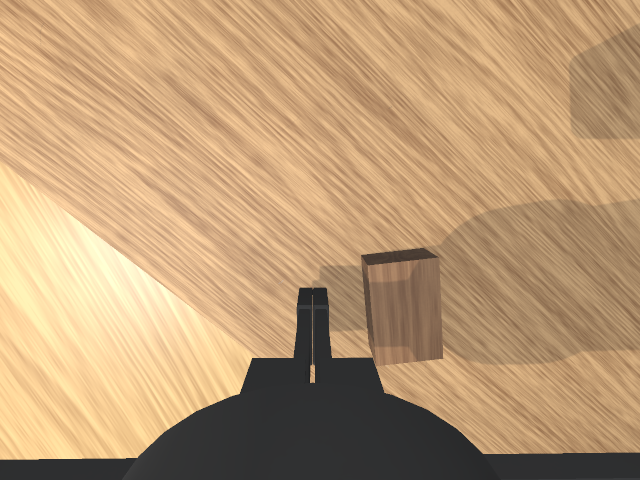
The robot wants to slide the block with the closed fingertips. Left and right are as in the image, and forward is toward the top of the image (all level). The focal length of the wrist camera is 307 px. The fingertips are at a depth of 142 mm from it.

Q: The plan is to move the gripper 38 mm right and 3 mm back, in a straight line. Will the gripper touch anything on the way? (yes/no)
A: yes
